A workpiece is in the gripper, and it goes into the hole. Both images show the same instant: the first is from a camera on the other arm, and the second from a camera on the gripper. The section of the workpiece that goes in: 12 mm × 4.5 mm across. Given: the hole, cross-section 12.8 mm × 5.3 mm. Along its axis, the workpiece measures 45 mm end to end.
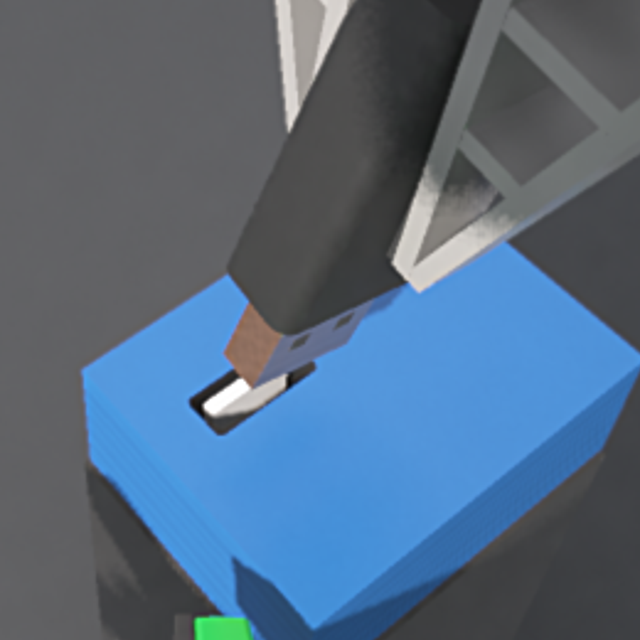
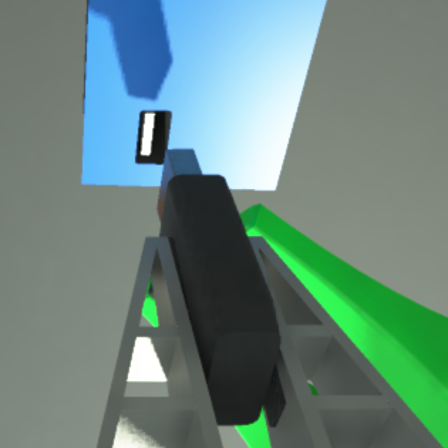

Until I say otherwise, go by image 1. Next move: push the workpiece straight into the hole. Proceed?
Not yet. Swing the workpiece's rear end 15° left and 4° towards the camera, pivoting on its tip. Roll it 3° counterclockwise, as seen from its rear end. Shift the workpiece 3 mm left and 2 mm away from the camera. Then push it straight in.
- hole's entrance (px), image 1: [253, 384]
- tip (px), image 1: [285, 348]
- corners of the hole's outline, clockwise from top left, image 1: [184, 401], [284, 332], [320, 367], [220, 438]
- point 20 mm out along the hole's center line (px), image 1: [264, 259]
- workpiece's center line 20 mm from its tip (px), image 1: [365, 207]
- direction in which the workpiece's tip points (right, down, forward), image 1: [-0.27, 0.63, 0.73]
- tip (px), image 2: [174, 179]
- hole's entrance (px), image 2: [153, 138]
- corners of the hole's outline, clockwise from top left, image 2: [140, 109], [172, 110], [165, 164], [134, 164]
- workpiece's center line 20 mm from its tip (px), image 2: [199, 255]
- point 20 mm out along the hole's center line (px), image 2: [153, 228]
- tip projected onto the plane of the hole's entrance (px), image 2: [173, 136]
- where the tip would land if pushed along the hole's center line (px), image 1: [279, 405]
